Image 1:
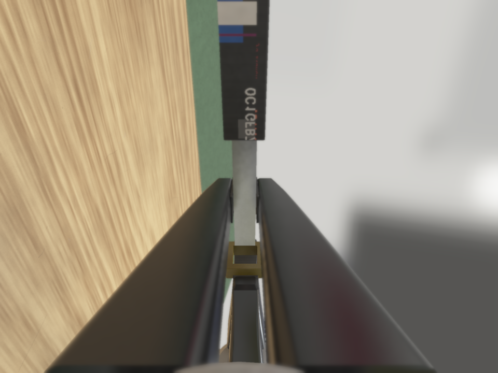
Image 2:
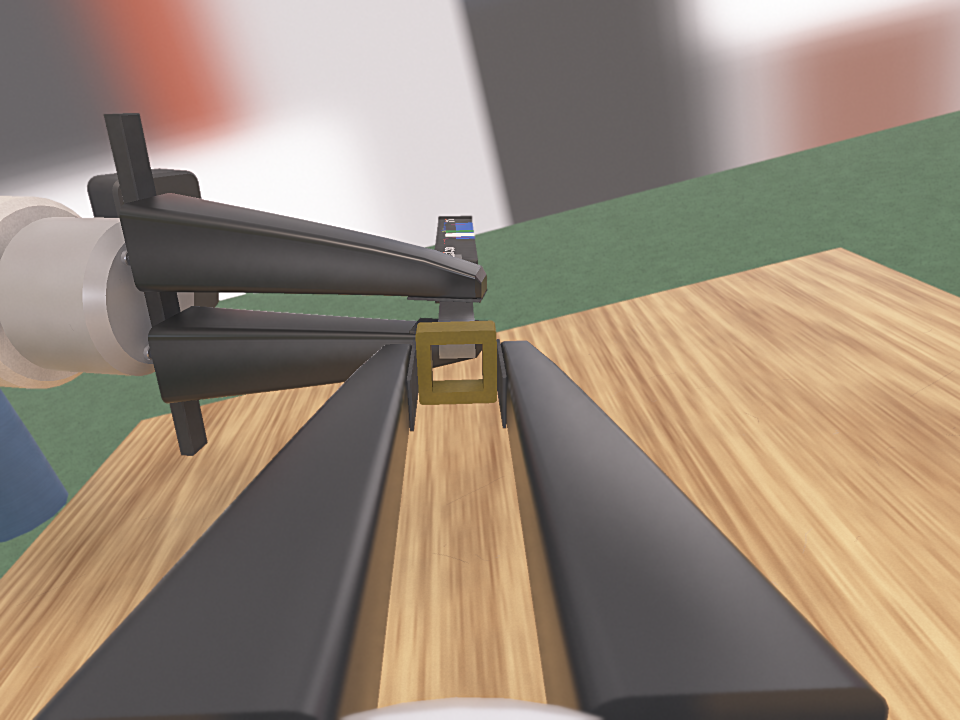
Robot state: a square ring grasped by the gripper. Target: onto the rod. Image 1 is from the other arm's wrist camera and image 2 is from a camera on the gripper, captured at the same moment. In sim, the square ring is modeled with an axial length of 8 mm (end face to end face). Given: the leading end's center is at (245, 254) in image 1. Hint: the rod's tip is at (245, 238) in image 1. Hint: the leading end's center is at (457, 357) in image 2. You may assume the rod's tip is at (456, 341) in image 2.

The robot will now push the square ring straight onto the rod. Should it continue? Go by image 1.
Yes. It's lined up and straight, so push it straight on.
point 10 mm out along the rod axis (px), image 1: (245, 251)
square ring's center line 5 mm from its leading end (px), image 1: (245, 260)
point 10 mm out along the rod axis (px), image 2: (457, 354)
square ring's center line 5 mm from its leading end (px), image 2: (457, 364)
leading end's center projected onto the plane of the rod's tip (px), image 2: (456, 341)
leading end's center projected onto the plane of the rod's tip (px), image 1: (245, 238)
